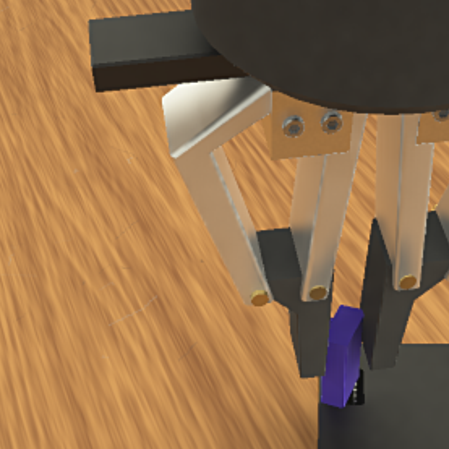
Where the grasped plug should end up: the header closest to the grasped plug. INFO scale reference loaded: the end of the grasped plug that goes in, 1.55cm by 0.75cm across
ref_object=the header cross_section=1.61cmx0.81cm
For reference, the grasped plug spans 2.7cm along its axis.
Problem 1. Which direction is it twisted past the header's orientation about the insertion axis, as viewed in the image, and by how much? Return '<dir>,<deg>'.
clockwise,19
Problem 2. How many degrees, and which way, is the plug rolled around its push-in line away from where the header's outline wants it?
19° clockwise.
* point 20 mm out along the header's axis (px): (354, 339)
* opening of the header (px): (351, 386)
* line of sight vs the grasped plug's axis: 45°
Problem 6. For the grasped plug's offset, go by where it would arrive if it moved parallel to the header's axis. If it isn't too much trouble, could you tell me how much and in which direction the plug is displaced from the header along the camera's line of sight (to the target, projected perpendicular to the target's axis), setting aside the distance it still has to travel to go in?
2 mm toward the camera
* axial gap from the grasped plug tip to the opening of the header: 0 mm
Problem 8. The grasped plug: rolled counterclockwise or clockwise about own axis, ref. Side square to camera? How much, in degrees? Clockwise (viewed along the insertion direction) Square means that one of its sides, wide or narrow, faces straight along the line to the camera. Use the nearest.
clockwise, 17°
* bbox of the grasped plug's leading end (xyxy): [320, 370, 359, 409]
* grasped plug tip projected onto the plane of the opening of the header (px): (340, 389)
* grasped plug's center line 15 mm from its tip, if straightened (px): (342, 354)
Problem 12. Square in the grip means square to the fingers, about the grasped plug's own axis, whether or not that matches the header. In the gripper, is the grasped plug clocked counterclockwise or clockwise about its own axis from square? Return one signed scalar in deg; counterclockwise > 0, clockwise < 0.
-31
